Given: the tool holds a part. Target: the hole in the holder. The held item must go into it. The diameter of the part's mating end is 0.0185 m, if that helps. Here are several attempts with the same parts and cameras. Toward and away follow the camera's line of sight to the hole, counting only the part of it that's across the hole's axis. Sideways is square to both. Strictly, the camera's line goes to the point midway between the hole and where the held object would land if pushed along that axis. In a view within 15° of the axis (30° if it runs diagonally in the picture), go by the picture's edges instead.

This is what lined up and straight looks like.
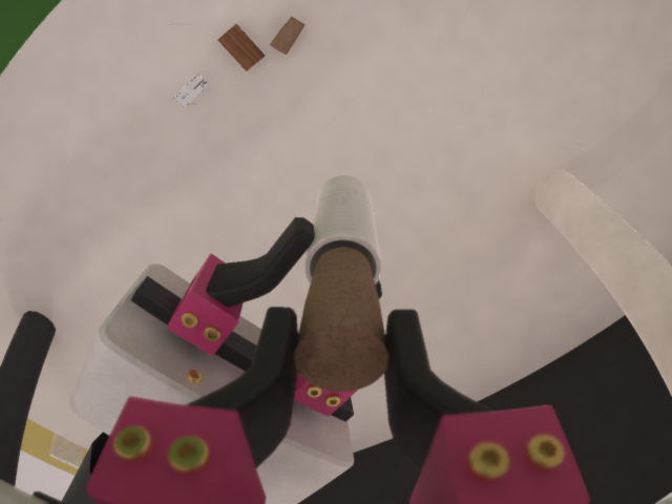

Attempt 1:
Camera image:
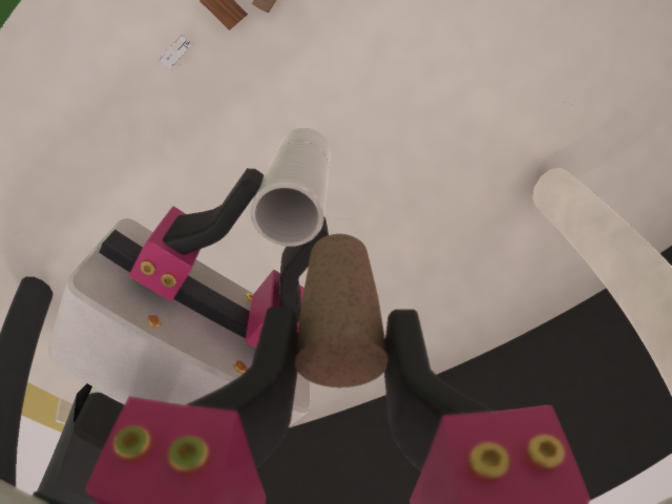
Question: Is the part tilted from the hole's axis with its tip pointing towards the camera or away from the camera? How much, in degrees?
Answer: towards, 4 deg
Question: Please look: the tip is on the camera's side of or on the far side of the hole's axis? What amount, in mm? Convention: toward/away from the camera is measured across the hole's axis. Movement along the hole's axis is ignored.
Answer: far side, 2.9 mm
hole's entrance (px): (286,216)
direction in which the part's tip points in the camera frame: [-0.01, -0.64, 0.77]

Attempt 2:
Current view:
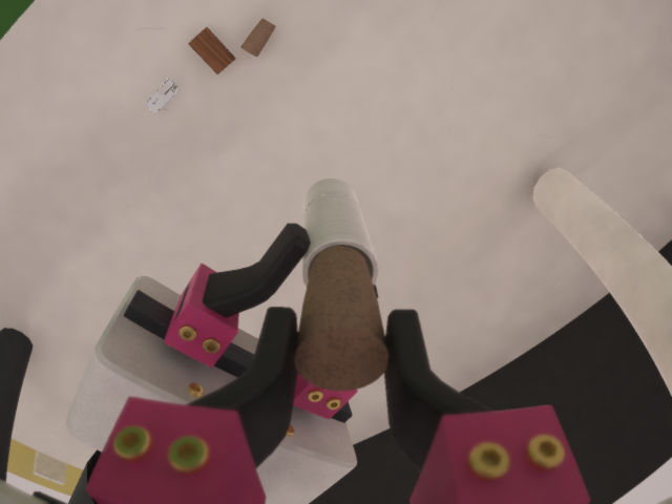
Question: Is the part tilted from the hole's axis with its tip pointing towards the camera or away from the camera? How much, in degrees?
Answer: 0 deg
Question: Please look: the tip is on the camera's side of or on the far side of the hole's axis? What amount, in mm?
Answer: camera's side, 2.0 mm
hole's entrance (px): (340,273)
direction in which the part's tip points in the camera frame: [0.00, -0.50, 0.86]

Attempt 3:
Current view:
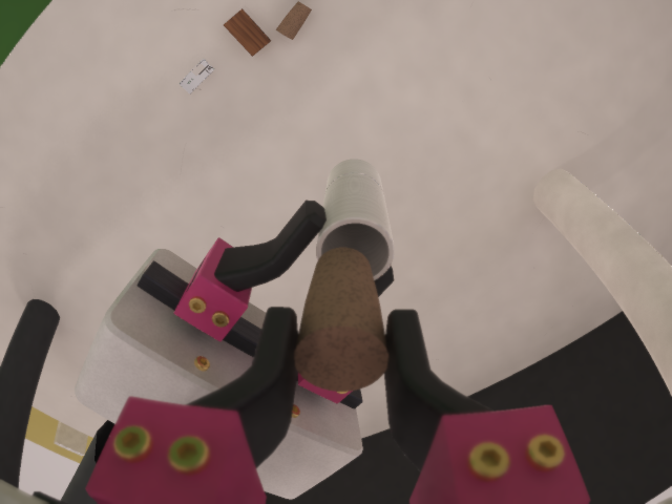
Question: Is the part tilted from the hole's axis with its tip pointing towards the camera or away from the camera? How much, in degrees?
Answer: away, 2 deg
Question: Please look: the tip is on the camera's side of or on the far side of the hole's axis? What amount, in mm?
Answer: far side, 5.0 mm
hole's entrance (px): (355,253)
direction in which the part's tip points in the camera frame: [0.03, -0.49, 0.87]

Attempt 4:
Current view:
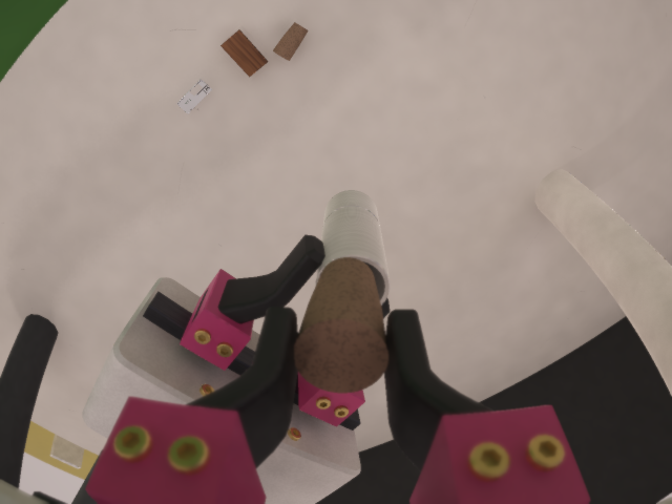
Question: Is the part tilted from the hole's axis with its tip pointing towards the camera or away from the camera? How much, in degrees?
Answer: away, 7 deg
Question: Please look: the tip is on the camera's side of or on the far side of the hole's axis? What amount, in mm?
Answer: camera's side, 2.8 mm
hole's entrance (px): (352,288)
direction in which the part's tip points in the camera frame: [0.07, -0.38, 0.92]

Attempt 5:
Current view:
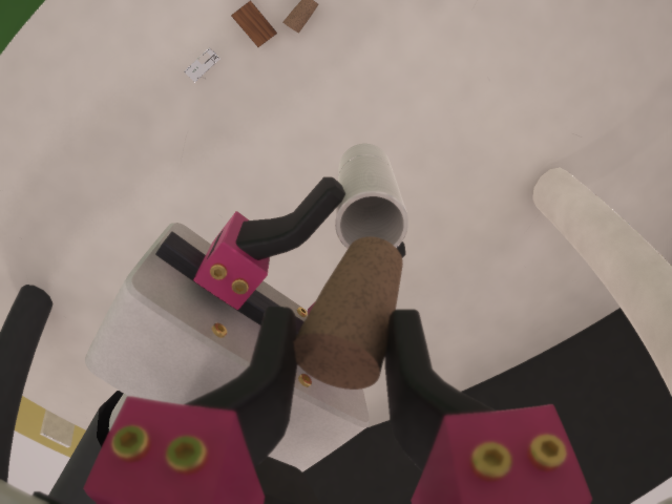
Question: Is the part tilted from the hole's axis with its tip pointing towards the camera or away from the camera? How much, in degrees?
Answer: towards, 5 deg
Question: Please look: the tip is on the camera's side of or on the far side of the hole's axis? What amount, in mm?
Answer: far side, 3.9 mm
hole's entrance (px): (372,225)
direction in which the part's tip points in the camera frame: [0.31, -0.61, 0.73]

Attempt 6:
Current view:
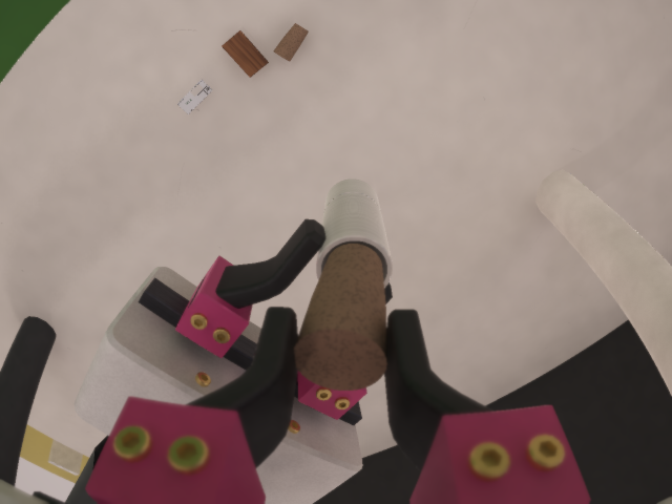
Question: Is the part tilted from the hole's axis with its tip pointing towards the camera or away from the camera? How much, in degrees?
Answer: towards, 4 deg
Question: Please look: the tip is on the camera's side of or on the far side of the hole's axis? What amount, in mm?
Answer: camera's side, 1.7 mm
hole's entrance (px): (354,270)
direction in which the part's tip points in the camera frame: [0.13, -0.53, 0.84]

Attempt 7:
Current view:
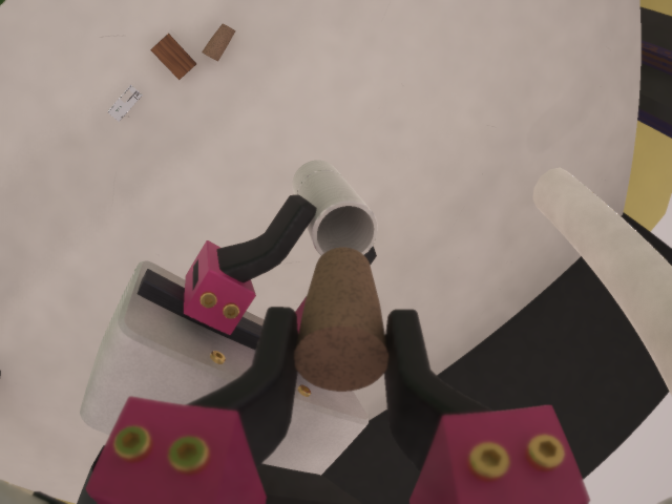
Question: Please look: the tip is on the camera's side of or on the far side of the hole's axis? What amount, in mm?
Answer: far side, 0.7 mm
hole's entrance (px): (345,233)
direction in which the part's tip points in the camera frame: [0.03, -0.49, 0.87]
